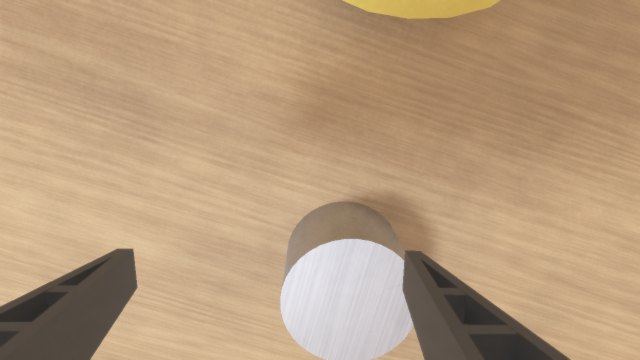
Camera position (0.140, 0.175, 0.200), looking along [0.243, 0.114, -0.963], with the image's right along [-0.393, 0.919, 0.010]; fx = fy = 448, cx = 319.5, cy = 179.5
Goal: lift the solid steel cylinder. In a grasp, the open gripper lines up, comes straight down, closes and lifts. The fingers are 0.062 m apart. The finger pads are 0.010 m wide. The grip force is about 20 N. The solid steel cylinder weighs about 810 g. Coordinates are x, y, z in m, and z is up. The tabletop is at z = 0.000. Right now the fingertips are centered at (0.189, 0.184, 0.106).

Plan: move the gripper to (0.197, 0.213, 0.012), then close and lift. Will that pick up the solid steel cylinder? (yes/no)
no

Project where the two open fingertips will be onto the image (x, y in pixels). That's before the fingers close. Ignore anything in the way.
(276, 210) and (415, 211)
